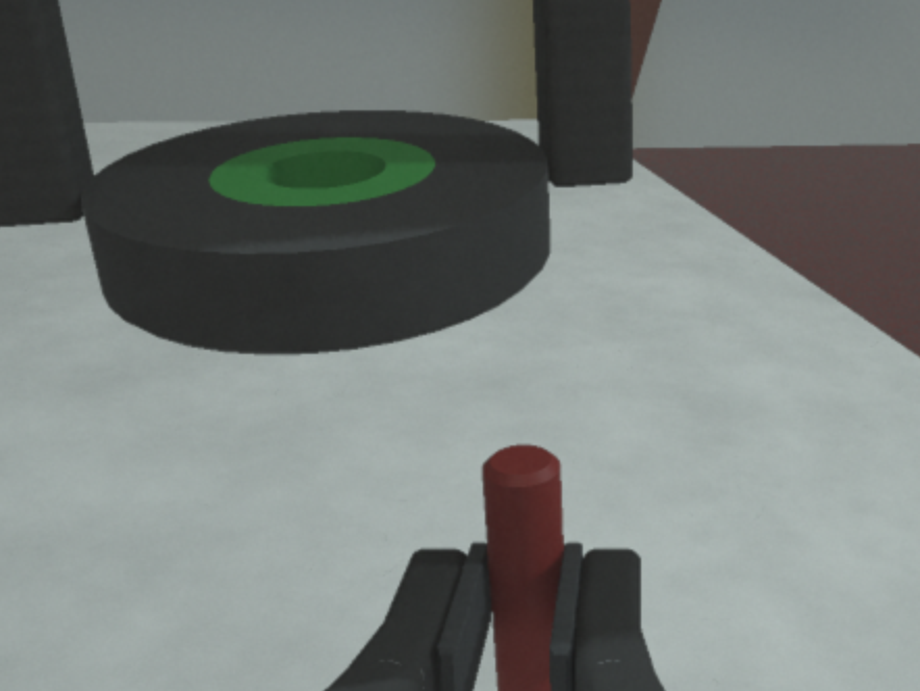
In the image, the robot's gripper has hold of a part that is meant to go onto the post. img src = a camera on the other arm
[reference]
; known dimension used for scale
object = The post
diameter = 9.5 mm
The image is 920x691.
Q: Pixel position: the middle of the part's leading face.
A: (336, 259)
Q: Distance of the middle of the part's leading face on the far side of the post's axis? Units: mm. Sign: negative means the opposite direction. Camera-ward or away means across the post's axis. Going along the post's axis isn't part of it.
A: -9.9
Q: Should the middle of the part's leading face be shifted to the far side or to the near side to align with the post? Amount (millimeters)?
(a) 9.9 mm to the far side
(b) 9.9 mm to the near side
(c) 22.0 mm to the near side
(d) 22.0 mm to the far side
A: a
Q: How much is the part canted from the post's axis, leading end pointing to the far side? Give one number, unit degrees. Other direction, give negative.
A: 3
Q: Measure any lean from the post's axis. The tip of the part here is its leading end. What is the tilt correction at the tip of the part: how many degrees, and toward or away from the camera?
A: 3° toward the camera
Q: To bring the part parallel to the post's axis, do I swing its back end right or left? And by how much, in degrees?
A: 0 degrees
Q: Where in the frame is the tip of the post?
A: (520, 459)
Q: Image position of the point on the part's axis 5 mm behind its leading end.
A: (330, 212)
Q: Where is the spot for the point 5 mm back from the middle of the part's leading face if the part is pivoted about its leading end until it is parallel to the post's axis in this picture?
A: (330, 211)
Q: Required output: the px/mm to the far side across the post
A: 4.1
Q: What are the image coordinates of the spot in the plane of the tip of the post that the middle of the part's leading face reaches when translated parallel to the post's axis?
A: (367, 519)
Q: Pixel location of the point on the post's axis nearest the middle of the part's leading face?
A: (507, 219)
